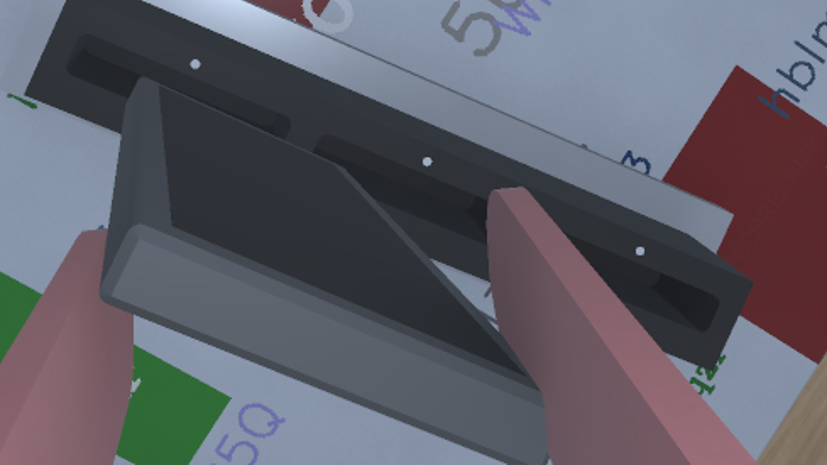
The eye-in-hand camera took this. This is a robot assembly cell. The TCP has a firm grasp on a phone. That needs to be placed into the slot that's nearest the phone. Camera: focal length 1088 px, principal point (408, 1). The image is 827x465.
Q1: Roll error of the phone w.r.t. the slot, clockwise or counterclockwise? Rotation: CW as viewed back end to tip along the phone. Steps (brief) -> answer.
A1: Across its tip, its midline runs from (231, 151) to (243, 126)
Matched to the slot, that would run from (232, 151) to (243, 126)
So it's rolled about 2° clockwise
Answer: Clockwise
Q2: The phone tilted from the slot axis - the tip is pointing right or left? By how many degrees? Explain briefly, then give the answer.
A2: Tip at (237, 139)
50 mm back along its center line: (263, 189)
If it were straight, that would be at (240, 207)
The difference has a component of 22.9 px right
At about 6.35 px/mm, that's 22.9 / 6.35 = 3.6 mm
Its back end leans asin(3.6 / 50) = 4° that way, so its tip points left
Answer: 4° left
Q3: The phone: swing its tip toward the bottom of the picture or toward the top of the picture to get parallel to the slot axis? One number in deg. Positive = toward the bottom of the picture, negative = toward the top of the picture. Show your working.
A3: Tip at (237, 139)
50 mm back along its center line: (263, 189)
If it were straight, that would be at (240, 207)
The difference has a component of 17.1 px toward the top of the picture
At about 6.14 px/mm, that's 17.1 / 6.14 = 2.8 mm
Its back end leans asin(2.8 / 50) = 3° that way, so its tip points toward the bottom of the picture
Answer: -3
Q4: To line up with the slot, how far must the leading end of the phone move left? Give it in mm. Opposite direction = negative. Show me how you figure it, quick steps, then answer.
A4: Tip at (237, 139), slot at (180, 96)
Gap along the axis ≈ 11.2 mm
Pushed straight in, it lands at (237, 127)
Its miss has a component of 55.7 px right
Scale that way ≈ 4.77 px/mm
Offset = 55.7 / 4.77 = 11.7 mm
Answer: 11.7
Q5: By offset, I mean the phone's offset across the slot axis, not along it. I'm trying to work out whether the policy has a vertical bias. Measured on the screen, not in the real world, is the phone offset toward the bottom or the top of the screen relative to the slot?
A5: Bottom
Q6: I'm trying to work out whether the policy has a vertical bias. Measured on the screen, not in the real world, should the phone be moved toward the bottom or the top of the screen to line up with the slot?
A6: Top
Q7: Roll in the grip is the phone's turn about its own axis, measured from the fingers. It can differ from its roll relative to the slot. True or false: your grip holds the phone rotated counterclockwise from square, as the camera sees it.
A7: False
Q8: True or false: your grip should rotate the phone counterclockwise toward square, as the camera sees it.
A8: True
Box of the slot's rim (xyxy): [68, 34, 288, 155]
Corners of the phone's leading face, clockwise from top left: (143, 81), (339, 170), (328, 194), (130, 106)
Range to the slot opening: 23.6 cm
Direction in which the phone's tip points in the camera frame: [-0.23, -0.04, 0.97]
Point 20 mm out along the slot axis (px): (176, 114)
